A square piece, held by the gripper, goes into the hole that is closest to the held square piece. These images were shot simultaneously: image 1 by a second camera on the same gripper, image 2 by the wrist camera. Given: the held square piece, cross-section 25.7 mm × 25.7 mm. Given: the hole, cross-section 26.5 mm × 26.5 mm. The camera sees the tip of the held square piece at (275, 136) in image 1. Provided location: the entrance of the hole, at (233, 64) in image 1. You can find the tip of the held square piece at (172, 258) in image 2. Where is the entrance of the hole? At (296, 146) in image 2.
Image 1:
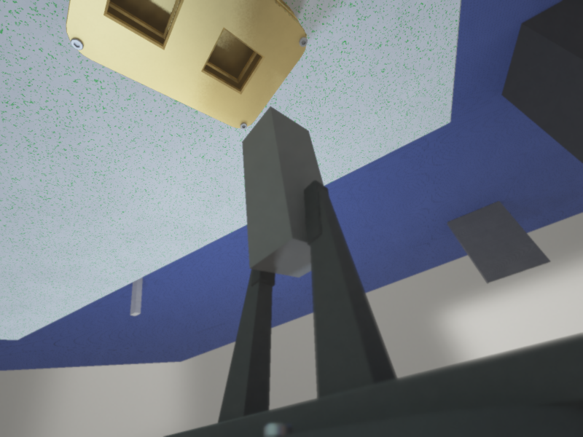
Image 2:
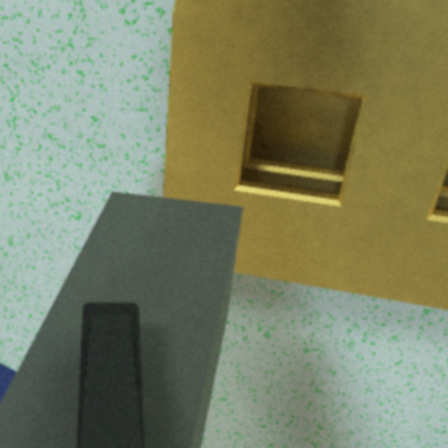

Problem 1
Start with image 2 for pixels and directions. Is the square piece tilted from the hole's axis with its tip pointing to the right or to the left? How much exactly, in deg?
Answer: left, 4°

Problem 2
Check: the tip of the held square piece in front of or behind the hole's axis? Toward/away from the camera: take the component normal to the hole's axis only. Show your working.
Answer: Image 2: tip at (172, 258), hole at (296, 146)
Image 1: tip at (275, 136), hole at (233, 64)
Let g be the gap along the axis, d the offset away from image 2's camera, and s the offset to the right in image 2
s ≈ -16.6 mm
In image 2 it looks 26.5 mm out along the axis: 0.41 g + 0.91 d + 0.09 s = 26.5
In image 1 it looks 36.3 mm out along the axis: 0.44 g - 0.48 d - 0.76 s = 36.3
Solving: g = 58.6 mm, d = 4.4 mm
=> behind

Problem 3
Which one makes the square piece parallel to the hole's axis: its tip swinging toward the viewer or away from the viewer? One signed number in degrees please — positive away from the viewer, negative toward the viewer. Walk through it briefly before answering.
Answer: If it were straight, the square piece would be seen about 35° from end-on
It's seen about 30° from end-on
Its tail end leans 35 - 30 = 5° toward the viewer, so its tip points away from the viewer
=> -5

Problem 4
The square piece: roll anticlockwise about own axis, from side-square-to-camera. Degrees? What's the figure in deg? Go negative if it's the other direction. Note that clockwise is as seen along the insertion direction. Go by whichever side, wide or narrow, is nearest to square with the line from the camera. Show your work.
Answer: Across its tip, its midline runs from (110, 250) to (234, 266)
Square to the camera, that would run from (112, 238) to (231, 278)
So it's rolled about 13° anticlockwise
=> 13

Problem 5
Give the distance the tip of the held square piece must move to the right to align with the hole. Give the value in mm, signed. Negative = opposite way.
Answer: 16.6

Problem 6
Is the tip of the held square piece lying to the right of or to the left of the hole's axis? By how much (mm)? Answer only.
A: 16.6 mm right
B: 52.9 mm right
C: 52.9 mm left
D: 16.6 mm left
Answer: D
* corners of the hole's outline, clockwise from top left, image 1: (224, 30), (262, 57), (240, 92), (203, 71)
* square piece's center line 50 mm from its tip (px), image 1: (287, 211)
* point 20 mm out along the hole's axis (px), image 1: (237, 81)
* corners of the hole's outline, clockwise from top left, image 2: (250, 86), (362, 99), (337, 202), (237, 187)
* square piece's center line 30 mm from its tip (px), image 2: (143, 341)
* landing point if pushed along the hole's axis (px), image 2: (228, 138)
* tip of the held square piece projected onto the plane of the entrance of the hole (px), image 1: (256, 78)

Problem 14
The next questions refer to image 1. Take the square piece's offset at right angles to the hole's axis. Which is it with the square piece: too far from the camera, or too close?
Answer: Too far from the camera, 12.6 mm.

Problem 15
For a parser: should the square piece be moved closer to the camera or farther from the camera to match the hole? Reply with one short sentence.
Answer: It should be moved closer to the camera.
